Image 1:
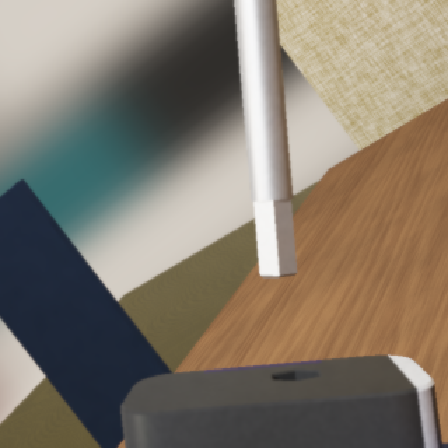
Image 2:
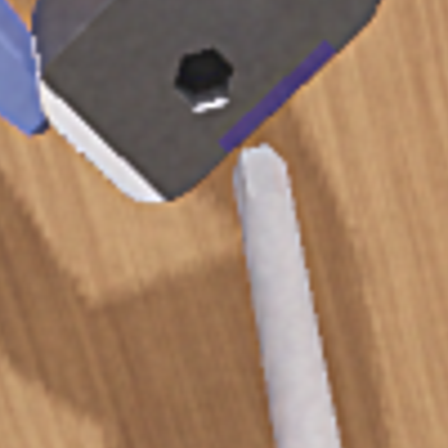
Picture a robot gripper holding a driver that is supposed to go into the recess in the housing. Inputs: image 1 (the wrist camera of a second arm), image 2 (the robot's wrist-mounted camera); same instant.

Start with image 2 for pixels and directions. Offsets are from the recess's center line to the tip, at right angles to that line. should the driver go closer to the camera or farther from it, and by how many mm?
closer to the camera, 5 mm

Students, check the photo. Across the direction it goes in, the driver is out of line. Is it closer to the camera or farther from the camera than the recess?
Farther

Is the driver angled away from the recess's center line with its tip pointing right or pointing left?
right

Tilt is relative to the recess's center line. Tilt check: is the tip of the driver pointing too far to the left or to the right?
right
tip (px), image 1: (278, 275)
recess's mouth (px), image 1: (296, 374)
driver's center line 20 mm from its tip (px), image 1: (265, 124)
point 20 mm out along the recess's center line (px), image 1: (276, 214)
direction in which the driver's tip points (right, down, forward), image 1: [0.08, 1.00, -0.02]
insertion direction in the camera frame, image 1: [0.11, 0.99, -0.05]
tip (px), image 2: (258, 168)
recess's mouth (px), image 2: (204, 79)
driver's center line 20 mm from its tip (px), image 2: (277, 272)
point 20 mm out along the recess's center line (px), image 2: (227, 173)
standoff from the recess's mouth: 12 mm
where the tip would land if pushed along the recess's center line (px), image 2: (244, 113)
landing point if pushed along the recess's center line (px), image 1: (289, 365)
